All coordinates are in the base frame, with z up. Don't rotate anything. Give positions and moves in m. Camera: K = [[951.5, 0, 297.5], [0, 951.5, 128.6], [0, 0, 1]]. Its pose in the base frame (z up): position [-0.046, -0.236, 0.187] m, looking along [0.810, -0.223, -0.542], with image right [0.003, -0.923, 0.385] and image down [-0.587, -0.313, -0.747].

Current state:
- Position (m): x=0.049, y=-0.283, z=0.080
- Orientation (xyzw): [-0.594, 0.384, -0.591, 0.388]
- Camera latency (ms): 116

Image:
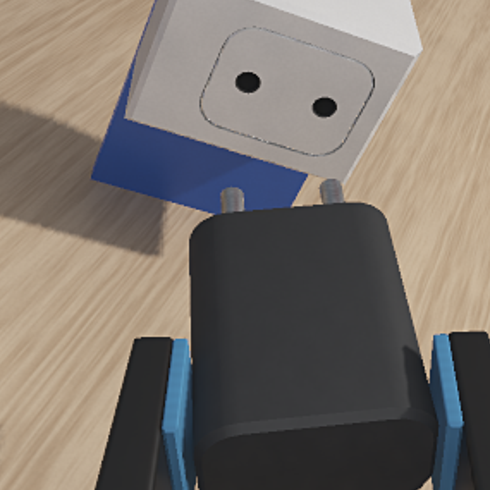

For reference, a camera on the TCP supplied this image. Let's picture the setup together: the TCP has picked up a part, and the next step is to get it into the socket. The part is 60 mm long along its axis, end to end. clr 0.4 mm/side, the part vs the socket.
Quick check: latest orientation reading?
[-0.594, 0.384, -0.591, 0.388]

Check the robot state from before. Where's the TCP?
x=0.049, y=-0.283, z=0.080
